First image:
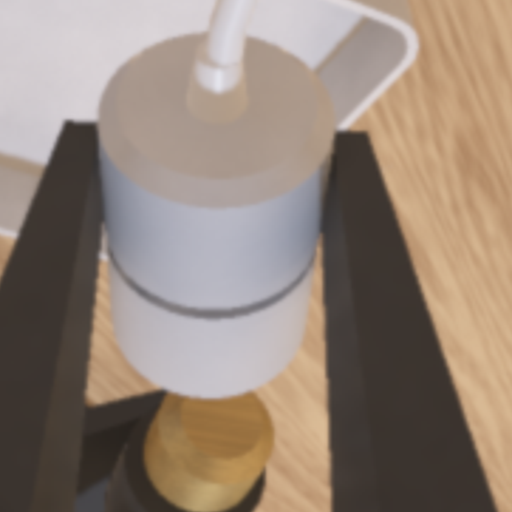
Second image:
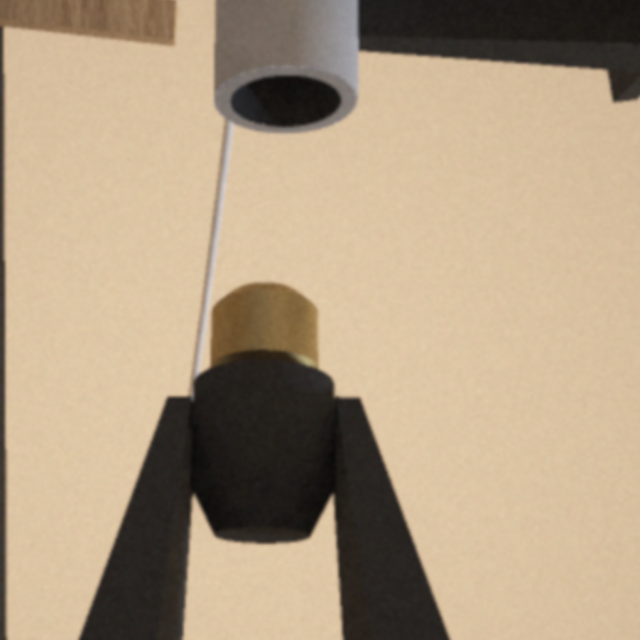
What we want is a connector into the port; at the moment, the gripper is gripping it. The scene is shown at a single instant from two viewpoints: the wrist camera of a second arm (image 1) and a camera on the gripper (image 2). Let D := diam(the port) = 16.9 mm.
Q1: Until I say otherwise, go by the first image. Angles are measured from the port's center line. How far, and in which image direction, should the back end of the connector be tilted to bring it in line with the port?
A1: 13° to the right

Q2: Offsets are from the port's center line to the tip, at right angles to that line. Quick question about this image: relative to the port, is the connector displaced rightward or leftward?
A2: It's displaced rightward.

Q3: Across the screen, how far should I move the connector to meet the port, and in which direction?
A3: 2.2 mm to the left

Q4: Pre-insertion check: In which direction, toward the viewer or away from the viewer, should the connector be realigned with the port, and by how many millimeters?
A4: Toward the viewer, 3.0 mm

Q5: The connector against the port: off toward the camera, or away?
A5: away

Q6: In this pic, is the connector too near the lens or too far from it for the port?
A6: Too far
